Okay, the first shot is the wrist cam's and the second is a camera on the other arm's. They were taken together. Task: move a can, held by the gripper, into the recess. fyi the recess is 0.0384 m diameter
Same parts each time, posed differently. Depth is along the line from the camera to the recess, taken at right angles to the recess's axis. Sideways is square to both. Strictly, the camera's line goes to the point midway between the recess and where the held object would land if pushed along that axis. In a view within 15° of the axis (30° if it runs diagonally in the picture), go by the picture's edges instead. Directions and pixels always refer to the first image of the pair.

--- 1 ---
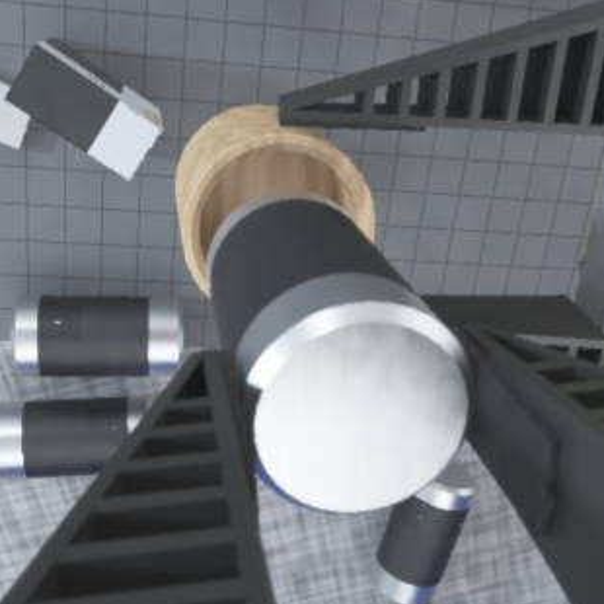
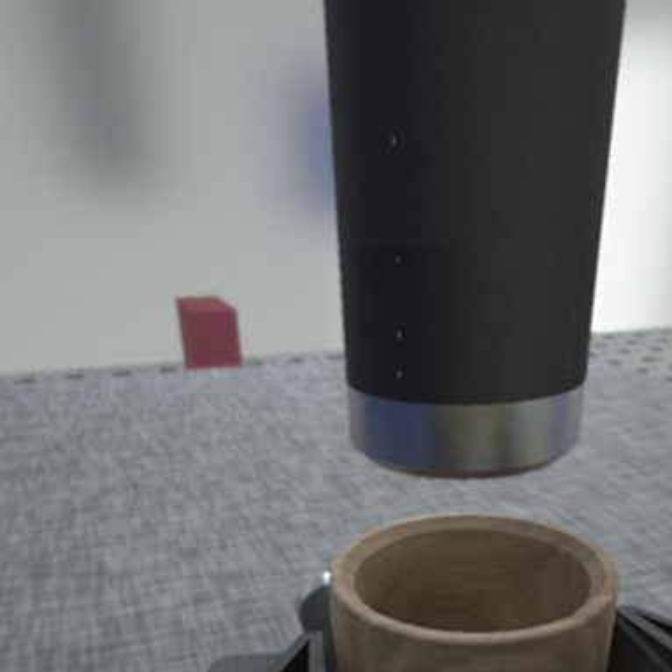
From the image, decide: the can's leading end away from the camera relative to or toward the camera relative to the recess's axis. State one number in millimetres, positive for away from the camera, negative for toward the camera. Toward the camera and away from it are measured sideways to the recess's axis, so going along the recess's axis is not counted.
0.3
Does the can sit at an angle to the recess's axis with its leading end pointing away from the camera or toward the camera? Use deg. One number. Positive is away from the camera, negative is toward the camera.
0.0
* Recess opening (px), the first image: [280, 233]

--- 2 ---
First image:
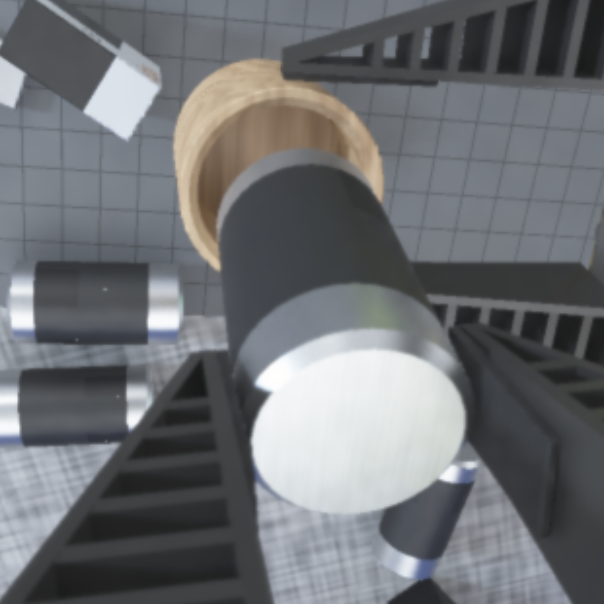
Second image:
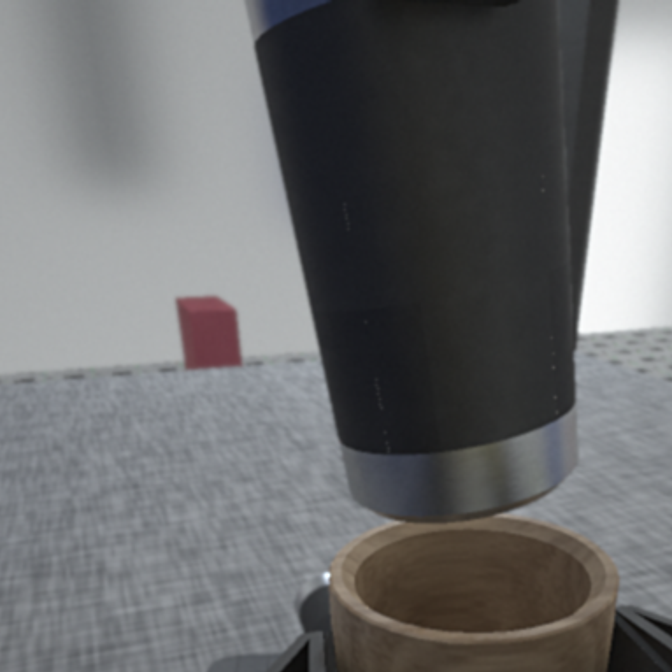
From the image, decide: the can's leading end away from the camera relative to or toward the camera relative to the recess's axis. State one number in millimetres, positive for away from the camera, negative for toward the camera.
2.1
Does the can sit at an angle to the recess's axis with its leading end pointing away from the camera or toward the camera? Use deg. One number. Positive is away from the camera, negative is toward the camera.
-6.3
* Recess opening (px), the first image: [283, 194]

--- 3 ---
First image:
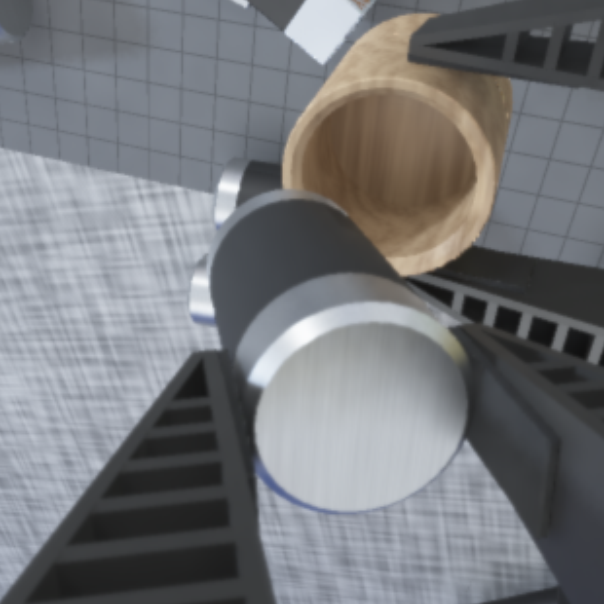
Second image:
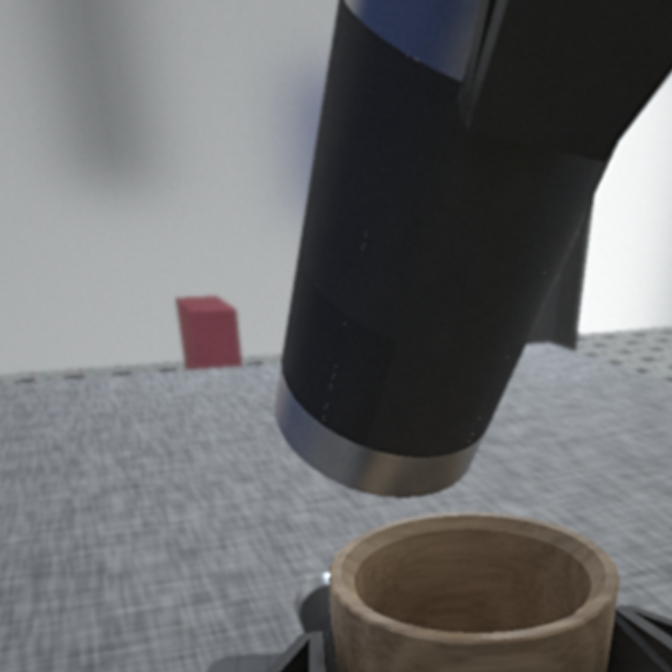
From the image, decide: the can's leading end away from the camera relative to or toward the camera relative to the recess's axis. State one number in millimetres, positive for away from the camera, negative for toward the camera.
18.2
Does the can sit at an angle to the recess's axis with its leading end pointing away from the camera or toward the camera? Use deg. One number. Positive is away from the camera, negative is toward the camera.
22.0
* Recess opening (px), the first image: [384, 184]

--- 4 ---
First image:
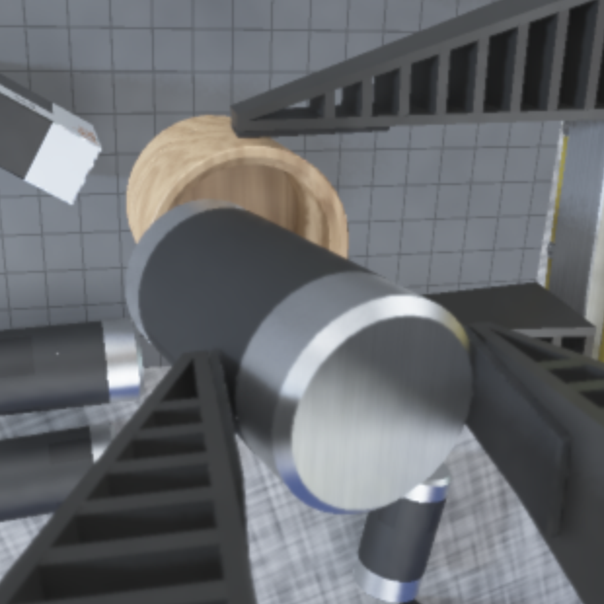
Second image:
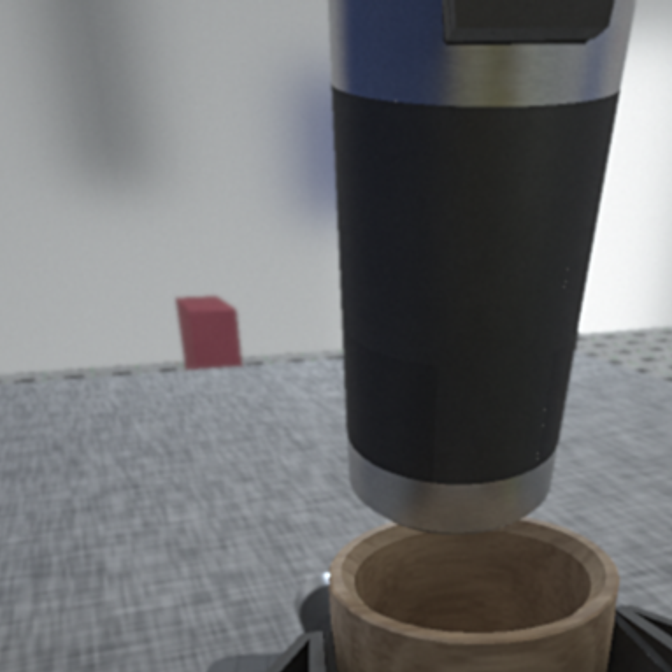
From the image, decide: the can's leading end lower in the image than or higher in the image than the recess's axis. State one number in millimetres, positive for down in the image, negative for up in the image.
1.8
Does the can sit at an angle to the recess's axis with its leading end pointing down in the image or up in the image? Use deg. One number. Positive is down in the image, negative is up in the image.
0.7
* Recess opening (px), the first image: [250, 252]

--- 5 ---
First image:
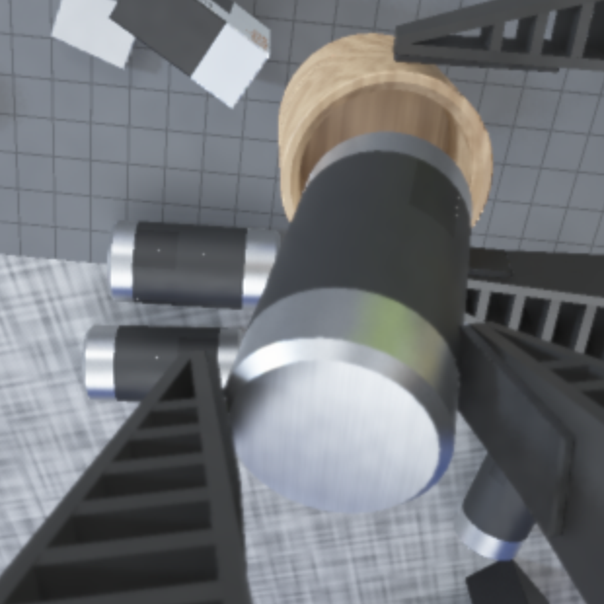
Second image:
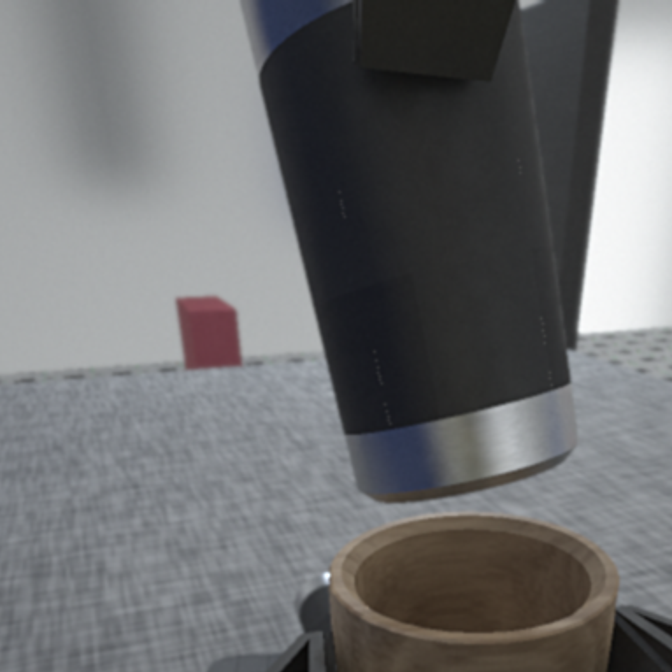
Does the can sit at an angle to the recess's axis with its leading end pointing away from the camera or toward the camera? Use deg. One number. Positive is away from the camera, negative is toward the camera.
-3.3
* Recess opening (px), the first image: [386, 180]

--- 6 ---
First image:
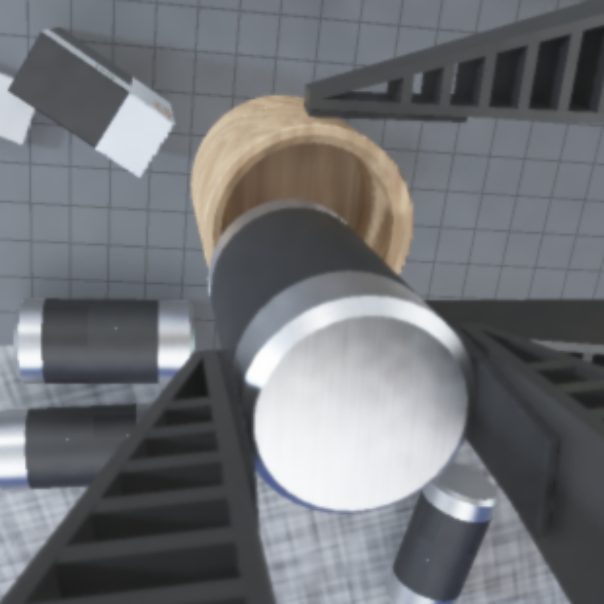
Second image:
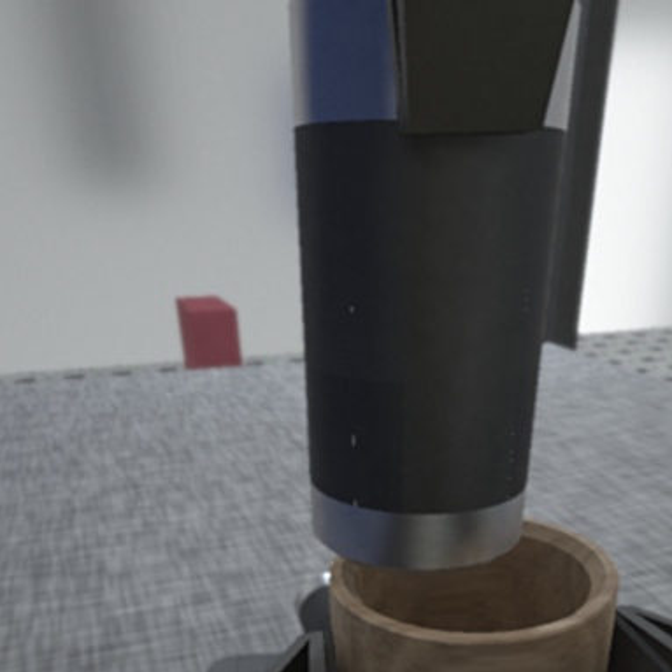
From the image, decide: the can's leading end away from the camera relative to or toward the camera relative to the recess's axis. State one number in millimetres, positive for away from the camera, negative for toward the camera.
4.2
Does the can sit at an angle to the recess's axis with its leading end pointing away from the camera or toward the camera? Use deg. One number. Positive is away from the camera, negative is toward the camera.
2.3
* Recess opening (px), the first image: [309, 233]
